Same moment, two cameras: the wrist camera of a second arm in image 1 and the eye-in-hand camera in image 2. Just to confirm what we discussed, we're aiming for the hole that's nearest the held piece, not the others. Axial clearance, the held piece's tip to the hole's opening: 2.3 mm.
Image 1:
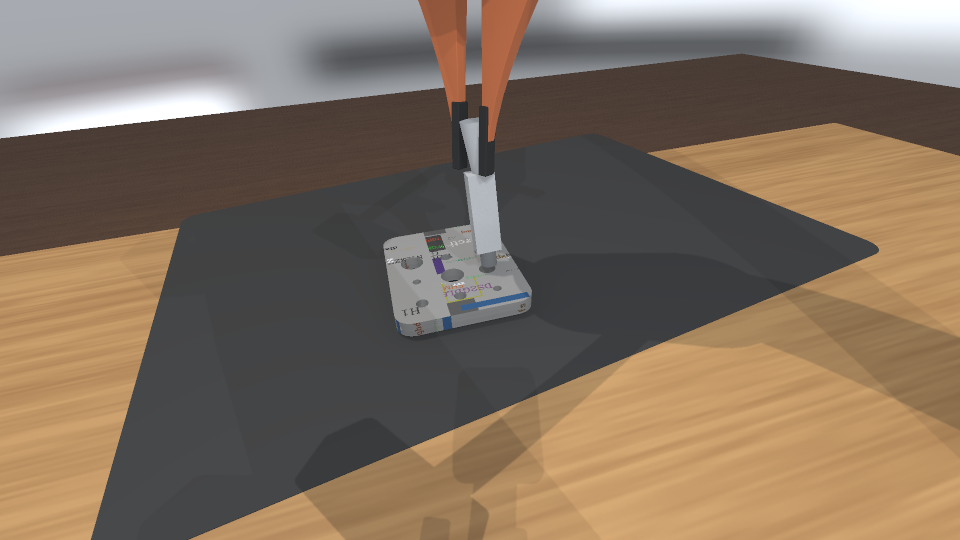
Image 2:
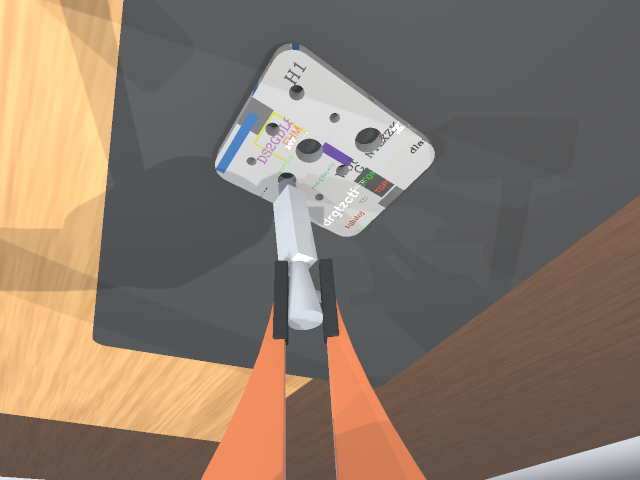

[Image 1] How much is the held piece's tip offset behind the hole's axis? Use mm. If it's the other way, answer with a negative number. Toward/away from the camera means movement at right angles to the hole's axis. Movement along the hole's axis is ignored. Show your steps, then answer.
Image 1: leading end at (489, 263), hole at (487, 268)
Image 2: leading end at (287, 185), hole at (287, 180)
Let g be the gap along the axis, d the offset away from image 1's camera, and s the offset to the right in image 1
s ≈ 1.2 mm
In image 1 it looks 2.6 mm out along the axis: 0.83 g + 0.55 d = 2.6
In image 2 it looks 0.0 mm across the axis (right is positive): 0.71 d - 0.71 s = 0.0
Solving: g = 2.3 mm, d = 1.2 mm
So: 1.2
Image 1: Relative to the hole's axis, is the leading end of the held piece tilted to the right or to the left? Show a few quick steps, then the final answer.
Leading end at (489, 263)
50 mm back along its center line: (479, 177)
If it were straight, that would be at (484, 179)
The difference has a component of 5.4 px to the left
At about 1.98 px/mm, that's 5.4 / 1.98 = 2.7 mm
Its tail end leans asin(2.7 / 50) = 3° that way, so its leading end points to the right
So: right
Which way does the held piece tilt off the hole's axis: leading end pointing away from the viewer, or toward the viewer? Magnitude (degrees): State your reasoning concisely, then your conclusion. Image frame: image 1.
If it were straight, the held piece would be seen about 57° from end-on
It's seen about 62° from end-on
Its tail end leans 62 - 57 = 5° away from the viewer, so its leading end points toward the viewer
So: toward, 5°
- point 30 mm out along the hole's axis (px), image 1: (484, 221)
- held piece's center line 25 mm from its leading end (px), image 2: (291, 219)
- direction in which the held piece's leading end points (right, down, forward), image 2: [-0.15, -0.72, 0.68]
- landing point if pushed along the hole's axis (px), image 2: (287, 183)
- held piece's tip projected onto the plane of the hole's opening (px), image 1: (489, 267)
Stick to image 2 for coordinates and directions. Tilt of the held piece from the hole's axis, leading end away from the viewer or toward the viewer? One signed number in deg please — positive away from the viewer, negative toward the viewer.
-1
